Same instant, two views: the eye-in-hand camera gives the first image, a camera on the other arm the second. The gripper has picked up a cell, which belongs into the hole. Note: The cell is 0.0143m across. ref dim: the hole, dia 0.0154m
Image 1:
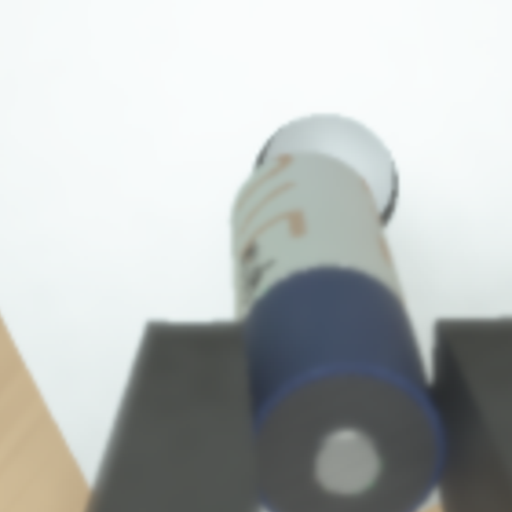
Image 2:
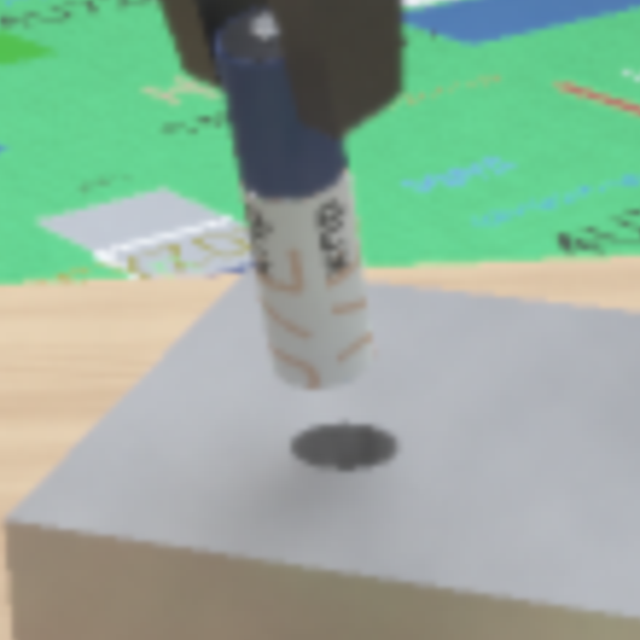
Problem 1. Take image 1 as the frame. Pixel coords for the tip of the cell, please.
(303, 220)
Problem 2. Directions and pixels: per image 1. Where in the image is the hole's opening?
(324, 186)
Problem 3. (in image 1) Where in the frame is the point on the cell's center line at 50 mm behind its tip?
(345, 457)
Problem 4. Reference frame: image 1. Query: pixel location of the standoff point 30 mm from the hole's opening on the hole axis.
(319, 204)
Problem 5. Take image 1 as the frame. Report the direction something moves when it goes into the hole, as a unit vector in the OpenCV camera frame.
[0.09, 0.08, 0.99]
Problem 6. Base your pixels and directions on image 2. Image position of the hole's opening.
(345, 446)
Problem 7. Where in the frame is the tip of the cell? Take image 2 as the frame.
(323, 358)
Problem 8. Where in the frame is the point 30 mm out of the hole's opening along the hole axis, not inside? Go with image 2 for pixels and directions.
(346, 242)
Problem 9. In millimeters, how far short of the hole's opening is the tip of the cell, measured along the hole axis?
13.5 mm
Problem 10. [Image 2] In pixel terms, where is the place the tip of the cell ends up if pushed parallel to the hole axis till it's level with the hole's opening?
(323, 447)
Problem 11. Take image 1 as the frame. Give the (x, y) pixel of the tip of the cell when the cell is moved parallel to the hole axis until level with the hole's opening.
(307, 211)
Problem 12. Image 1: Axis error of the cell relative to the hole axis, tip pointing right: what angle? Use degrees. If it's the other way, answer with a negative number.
-4.9
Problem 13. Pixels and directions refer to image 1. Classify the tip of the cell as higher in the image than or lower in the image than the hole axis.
Lower
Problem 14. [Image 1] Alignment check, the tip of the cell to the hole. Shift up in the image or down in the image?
Up
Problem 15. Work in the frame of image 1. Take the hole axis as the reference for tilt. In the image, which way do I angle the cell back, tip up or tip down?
Tip down
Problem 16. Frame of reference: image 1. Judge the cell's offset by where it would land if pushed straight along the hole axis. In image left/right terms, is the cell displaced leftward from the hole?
Yes
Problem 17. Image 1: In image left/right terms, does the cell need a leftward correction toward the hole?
No
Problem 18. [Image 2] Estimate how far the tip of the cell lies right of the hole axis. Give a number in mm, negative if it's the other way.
-3.1
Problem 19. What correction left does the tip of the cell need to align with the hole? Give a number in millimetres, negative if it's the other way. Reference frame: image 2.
-3.1
